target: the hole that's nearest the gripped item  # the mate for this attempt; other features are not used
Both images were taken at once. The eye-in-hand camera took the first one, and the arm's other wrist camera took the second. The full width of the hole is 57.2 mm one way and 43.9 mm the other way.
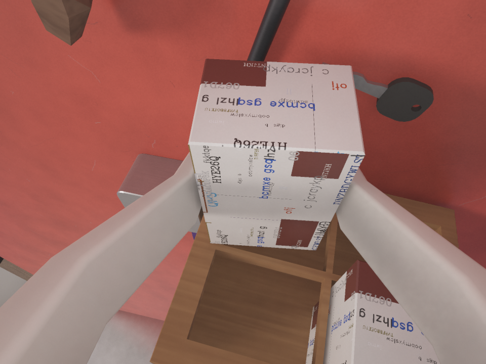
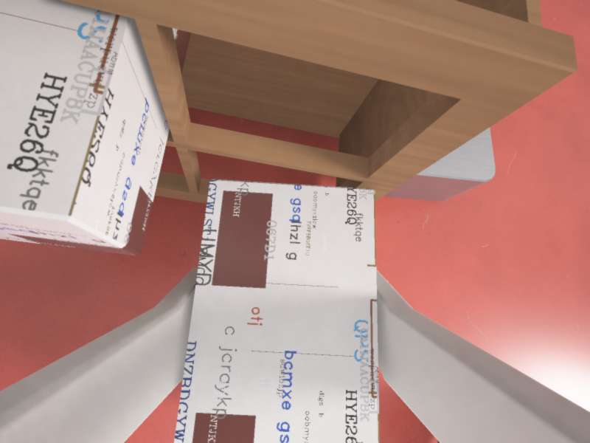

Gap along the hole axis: 4 mm
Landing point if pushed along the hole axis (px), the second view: (292, 193)
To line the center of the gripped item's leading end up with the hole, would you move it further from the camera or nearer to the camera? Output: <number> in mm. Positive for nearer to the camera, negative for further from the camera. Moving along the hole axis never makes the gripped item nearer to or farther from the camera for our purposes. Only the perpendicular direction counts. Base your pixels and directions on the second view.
2
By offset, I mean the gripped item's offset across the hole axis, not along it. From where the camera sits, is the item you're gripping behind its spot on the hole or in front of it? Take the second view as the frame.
Behind
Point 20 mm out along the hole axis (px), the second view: (263, 239)
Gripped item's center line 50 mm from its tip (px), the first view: (270, 157)
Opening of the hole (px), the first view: (278, 220)
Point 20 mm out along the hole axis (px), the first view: (284, 202)
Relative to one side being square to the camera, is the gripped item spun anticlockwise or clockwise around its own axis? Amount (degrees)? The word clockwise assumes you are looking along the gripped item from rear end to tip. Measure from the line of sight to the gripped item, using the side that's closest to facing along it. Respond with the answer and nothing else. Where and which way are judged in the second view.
0 degrees
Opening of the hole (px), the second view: (270, 188)
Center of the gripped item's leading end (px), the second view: (291, 204)
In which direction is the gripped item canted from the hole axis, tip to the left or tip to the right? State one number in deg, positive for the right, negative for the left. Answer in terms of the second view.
-3
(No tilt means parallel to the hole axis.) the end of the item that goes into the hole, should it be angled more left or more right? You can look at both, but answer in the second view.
right
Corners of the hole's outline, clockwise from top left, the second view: (187, 149), (363, 181), (324, 214), (198, 193)
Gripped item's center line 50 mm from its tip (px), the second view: (283, 341)
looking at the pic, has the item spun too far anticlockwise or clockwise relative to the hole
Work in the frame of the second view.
anticlockwise
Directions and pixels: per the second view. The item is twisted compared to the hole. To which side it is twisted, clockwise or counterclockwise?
Counterclockwise
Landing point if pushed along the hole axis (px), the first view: (263, 215)
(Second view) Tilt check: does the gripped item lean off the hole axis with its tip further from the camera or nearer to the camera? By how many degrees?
Further, 2 degrees
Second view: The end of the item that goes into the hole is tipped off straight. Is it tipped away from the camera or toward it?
away
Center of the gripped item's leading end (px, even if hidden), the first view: (264, 211)
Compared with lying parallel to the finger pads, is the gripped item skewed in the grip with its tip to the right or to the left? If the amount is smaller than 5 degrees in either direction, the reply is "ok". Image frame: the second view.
ok
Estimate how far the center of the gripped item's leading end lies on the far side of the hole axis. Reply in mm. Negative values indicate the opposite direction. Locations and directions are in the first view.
0
